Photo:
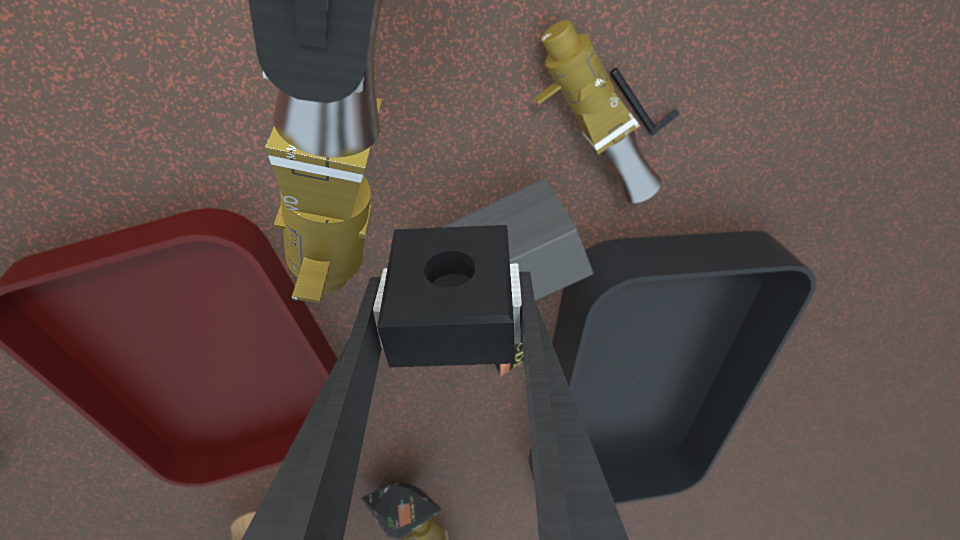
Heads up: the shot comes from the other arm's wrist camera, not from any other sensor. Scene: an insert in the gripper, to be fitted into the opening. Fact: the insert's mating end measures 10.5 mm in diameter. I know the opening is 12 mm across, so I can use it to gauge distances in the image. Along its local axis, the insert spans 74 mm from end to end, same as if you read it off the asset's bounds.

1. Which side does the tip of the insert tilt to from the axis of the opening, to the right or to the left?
Left
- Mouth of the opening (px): (449, 268)
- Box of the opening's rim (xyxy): [424, 251, 475, 287]
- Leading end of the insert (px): (324, 275)
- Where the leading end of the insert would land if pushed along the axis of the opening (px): (326, 280)
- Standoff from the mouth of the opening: 2 mm
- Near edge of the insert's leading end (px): (326, 293)
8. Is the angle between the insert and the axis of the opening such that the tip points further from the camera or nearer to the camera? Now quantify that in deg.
Further, 14°
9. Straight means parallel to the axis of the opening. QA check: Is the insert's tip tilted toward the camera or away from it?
The tip is tilted 14° away from the camera.
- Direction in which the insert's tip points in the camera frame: [-0.25, 0.57, 0.79]
